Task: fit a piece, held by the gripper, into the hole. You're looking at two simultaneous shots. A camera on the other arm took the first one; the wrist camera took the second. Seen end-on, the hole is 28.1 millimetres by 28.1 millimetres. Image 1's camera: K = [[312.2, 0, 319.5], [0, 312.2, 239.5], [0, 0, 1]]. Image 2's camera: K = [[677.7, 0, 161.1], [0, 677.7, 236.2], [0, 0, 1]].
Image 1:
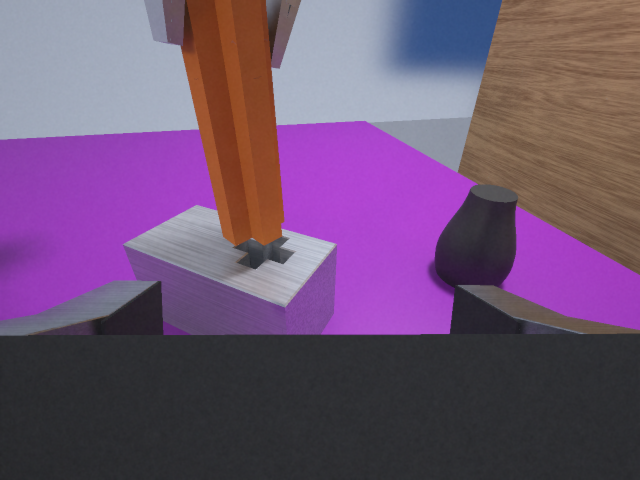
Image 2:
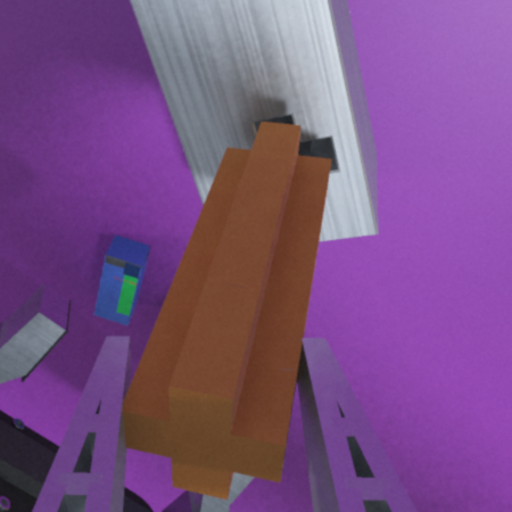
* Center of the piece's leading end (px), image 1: (254, 229)
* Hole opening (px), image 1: (264, 249)
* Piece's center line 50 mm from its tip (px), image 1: (238, 117)
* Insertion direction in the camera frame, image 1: [-0.01, 0.84, 0.54]
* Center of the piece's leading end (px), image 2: (277, 169)
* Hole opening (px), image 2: (284, 163)
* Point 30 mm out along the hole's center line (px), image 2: (272, 223)
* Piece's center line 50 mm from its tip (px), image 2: (243, 289)
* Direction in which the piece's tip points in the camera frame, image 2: [0.27, -0.59, 0.76]
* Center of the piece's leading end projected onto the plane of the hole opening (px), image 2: (280, 150)
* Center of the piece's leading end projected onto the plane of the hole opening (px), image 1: (257, 247)

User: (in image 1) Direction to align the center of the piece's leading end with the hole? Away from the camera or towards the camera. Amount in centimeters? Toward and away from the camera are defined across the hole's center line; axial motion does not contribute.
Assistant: Towards, 0.25 cm

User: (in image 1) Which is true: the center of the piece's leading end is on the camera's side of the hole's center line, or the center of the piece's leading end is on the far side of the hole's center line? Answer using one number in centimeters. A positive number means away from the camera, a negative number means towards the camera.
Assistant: 0.25

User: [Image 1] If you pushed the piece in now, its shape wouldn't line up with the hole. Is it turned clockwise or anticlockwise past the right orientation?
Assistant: It's turned clockwise past it.

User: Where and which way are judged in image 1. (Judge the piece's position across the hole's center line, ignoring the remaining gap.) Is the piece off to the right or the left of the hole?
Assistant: It's off to the left.

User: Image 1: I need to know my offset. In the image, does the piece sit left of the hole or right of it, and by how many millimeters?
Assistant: Left of it, 3.2 mm

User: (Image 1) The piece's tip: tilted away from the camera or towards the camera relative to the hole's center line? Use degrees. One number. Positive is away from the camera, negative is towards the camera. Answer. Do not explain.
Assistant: 2

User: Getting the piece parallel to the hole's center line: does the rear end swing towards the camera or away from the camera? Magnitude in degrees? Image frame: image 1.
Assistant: Away, 2°

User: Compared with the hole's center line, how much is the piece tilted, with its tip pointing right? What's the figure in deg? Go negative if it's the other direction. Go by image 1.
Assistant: 1

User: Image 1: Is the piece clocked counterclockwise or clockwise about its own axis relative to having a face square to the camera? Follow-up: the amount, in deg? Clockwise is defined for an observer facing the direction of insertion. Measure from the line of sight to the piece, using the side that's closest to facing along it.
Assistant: Counterclockwise, 31°
